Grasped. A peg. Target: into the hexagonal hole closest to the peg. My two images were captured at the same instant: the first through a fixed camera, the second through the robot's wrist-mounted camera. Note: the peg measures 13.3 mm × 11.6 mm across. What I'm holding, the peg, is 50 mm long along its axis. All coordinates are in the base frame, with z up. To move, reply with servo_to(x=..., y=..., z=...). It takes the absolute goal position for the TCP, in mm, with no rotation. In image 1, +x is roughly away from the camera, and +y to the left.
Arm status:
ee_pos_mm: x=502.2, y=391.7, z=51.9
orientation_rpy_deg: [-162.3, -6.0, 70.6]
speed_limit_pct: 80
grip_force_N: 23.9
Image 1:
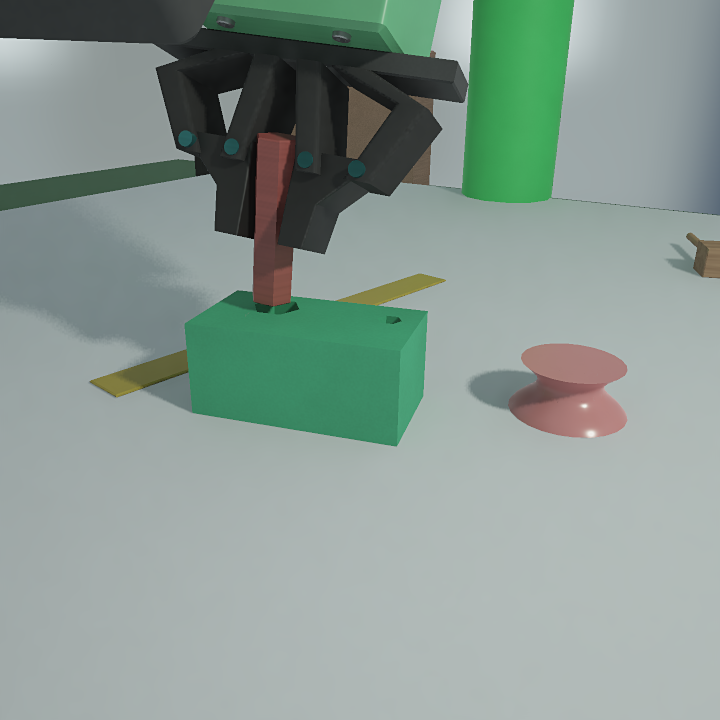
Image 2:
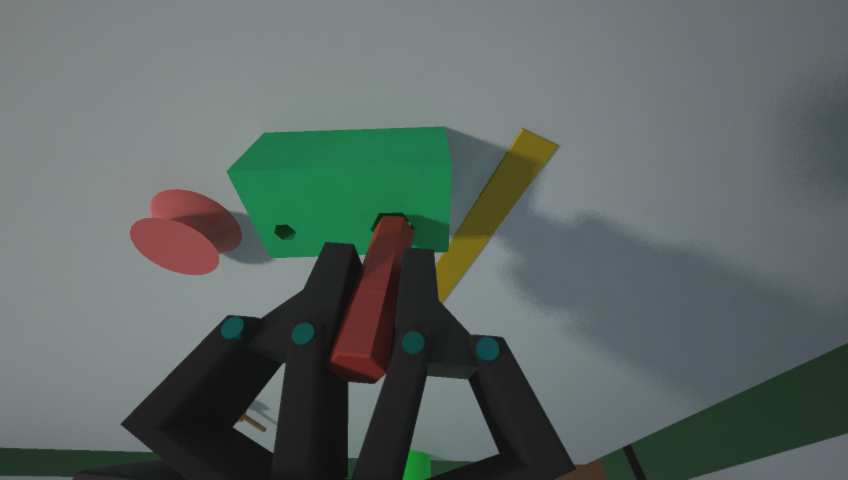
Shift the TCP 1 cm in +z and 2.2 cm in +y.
servo_to(x=502.2, y=413.7, z=61.9)

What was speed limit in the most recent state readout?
80%
